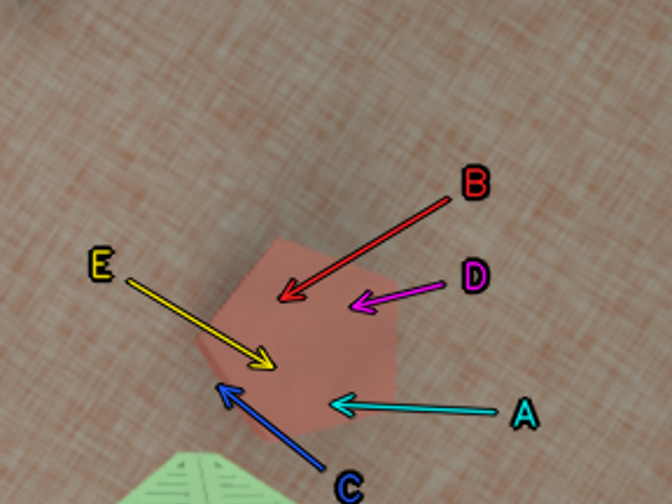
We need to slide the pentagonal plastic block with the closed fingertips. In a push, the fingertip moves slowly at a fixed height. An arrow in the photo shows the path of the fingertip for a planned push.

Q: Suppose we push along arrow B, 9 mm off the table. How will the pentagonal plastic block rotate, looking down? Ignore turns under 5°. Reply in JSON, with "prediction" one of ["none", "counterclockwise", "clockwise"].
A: {"prediction": "counterclockwise"}
